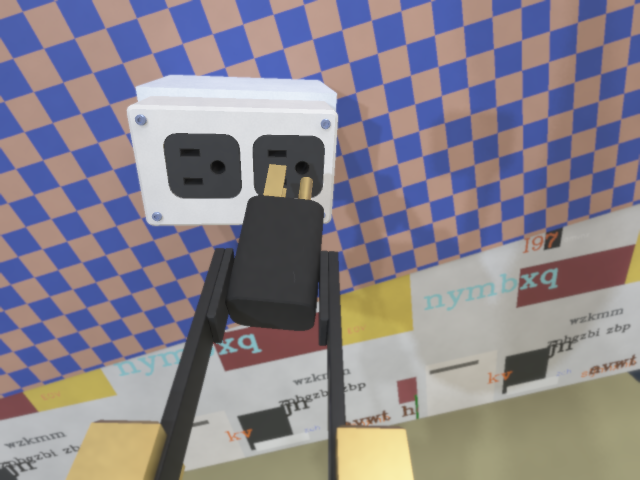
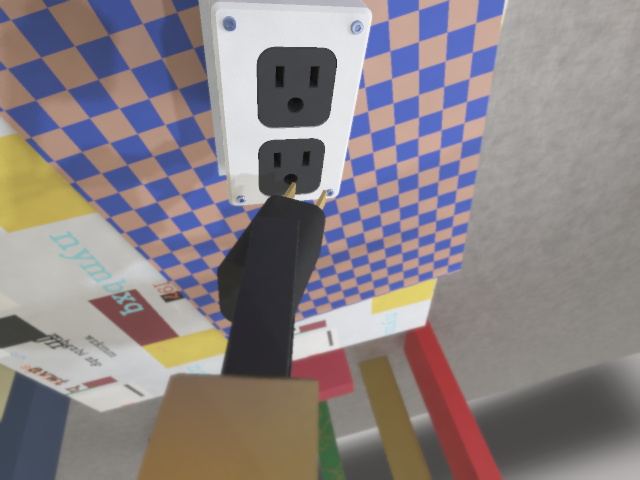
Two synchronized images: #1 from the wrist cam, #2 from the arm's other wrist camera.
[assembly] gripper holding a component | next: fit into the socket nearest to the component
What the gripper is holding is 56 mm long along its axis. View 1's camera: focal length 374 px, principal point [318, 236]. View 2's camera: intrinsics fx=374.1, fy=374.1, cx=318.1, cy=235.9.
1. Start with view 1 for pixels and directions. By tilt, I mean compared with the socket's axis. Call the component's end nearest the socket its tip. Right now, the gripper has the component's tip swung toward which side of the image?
Right
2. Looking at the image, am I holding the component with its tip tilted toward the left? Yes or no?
No
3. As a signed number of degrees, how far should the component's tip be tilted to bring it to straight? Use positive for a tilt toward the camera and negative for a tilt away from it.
-28°
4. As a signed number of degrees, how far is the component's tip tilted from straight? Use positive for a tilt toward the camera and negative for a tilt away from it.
+28°
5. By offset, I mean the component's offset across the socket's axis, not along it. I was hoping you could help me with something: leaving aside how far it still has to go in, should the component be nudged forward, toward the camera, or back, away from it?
back
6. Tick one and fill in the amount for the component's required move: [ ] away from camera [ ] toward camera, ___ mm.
Away from camera, 3 mm
